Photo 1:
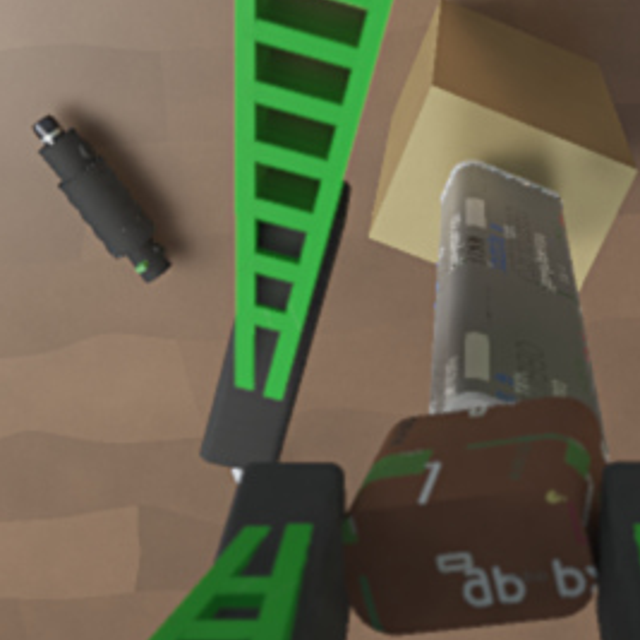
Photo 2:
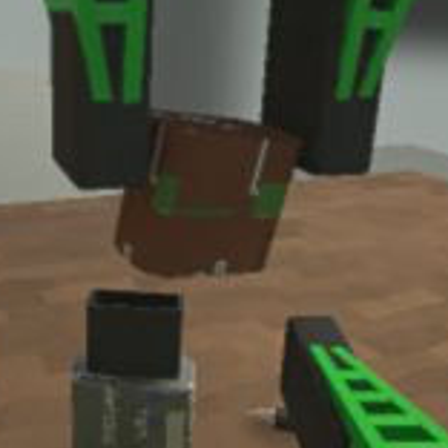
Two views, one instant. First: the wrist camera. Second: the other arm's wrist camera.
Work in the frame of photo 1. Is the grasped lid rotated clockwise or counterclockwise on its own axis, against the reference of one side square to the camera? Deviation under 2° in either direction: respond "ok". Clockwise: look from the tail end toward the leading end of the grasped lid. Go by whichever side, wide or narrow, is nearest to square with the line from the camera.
counterclockwise

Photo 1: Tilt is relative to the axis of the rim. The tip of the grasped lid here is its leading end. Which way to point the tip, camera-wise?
Toward the camera.

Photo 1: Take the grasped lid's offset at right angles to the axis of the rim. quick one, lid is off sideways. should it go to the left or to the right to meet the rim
to the right

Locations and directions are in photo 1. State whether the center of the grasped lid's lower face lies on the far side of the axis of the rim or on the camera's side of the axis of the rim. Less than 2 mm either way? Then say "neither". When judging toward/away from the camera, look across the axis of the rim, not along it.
camera's side

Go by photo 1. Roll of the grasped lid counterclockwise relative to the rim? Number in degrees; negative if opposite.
36.1

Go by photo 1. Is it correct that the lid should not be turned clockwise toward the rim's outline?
No

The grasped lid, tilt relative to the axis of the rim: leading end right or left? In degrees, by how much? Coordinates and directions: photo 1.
9.4° right

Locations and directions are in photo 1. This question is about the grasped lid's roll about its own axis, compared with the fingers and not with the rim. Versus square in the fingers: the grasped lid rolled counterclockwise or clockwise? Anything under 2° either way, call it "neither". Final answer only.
counterclockwise
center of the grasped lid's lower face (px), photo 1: [496, 462]
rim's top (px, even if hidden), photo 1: [522, 517]
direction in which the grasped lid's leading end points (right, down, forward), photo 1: [0.15, -0.32, 0.94]
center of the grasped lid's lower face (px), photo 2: [190, 256]
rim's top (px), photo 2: [135, 299]
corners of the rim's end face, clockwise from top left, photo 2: [91, 288], [184, 293], [183, 311], [84, 304]
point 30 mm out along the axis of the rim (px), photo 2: [139, 131]
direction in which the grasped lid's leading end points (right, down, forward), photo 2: [-0.20, 0.92, 0.32]
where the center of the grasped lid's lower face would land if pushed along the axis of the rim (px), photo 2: [185, 338]
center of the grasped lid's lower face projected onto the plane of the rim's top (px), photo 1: [494, 399]
